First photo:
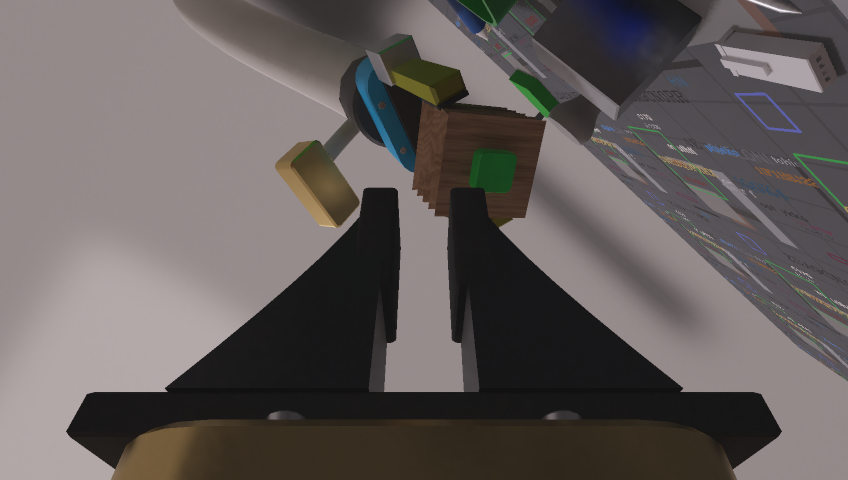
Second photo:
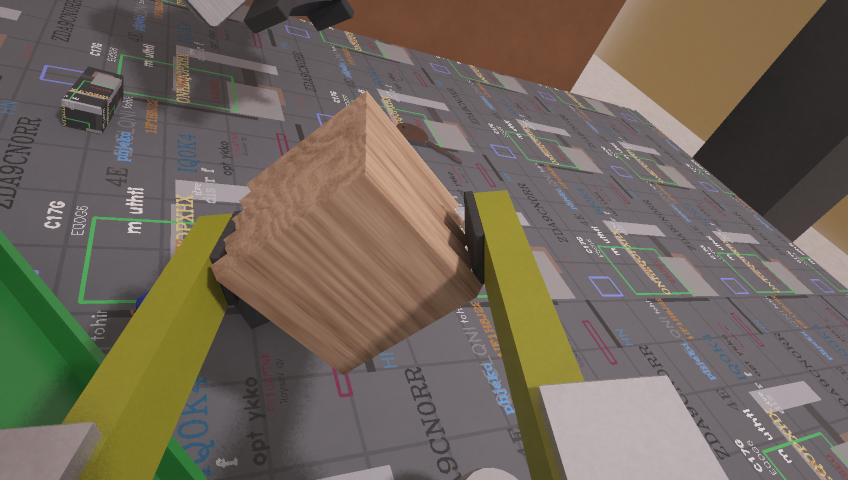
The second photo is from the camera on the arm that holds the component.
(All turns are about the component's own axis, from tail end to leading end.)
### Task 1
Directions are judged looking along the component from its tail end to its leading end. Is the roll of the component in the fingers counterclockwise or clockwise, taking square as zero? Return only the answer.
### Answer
counterclockwise
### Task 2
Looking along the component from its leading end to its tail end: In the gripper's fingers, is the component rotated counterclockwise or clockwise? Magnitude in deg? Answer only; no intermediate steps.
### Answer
clockwise, 32°
